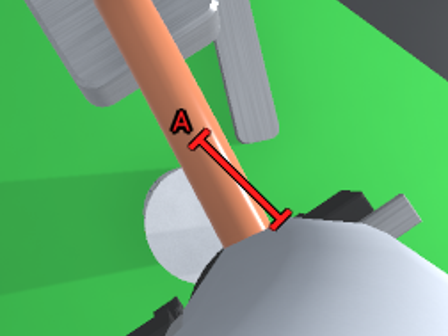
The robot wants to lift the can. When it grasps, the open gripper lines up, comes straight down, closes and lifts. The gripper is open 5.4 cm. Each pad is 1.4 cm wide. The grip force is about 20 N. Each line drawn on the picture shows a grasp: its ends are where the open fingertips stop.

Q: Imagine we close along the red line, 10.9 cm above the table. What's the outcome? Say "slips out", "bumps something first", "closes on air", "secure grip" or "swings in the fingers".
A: slips out
